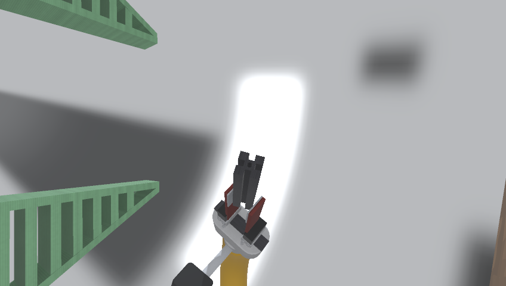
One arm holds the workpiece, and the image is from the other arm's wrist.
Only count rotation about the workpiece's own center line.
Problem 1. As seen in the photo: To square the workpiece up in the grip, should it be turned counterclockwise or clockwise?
clockwise
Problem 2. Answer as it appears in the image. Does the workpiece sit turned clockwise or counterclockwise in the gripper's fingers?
counterclockwise
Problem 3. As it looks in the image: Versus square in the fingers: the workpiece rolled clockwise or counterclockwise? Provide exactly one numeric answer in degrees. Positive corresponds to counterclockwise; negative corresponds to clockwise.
26
